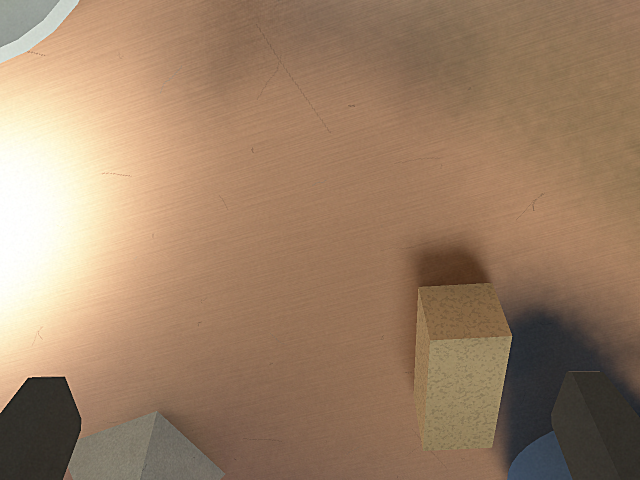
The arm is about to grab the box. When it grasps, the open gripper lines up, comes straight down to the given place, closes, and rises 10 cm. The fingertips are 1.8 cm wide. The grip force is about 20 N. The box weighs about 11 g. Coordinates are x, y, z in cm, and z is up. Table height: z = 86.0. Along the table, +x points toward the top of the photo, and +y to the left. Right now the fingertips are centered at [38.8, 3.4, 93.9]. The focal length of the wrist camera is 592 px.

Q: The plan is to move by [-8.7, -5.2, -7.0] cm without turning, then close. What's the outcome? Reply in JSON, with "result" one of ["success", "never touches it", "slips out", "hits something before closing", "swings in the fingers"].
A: {"result": "success"}

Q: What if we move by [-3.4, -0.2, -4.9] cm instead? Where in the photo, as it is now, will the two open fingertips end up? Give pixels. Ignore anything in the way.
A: [156, 341] and [487, 338]

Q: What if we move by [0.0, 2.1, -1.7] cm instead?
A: [9, 340] and [448, 336]

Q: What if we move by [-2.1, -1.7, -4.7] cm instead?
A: [197, 315] and [544, 312]

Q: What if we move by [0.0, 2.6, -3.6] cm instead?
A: [19, 287] and [415, 284]
